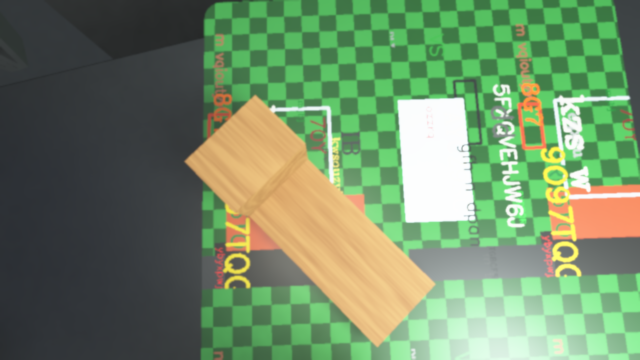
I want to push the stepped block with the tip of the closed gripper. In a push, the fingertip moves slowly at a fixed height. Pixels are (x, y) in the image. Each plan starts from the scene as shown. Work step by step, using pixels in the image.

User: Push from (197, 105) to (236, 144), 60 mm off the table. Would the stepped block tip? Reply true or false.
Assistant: Center of mass: (292, 201)
The push is 60 mm up, and the edge of the base is 112 mm past the center of mass.
Tipping takes table friction over about 1.9, and most tables have less.
Answer: false

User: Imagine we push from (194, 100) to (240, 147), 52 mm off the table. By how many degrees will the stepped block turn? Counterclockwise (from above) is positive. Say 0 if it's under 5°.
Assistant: Center of mass: (292, 201)
Looking along the push, its line passes 1 mm left of the center of mass.
That leaves almost no lever to turn it.
Answer: 0
